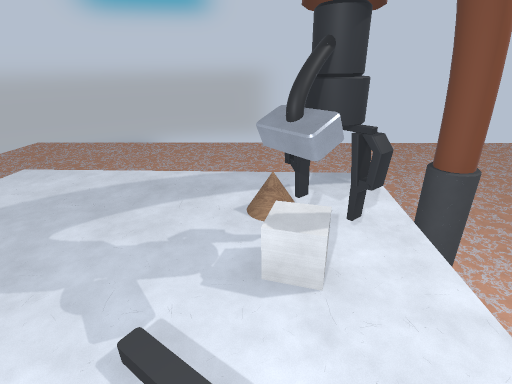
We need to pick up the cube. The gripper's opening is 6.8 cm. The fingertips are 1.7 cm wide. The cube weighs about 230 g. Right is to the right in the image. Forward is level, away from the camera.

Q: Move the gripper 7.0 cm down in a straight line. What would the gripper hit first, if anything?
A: The table
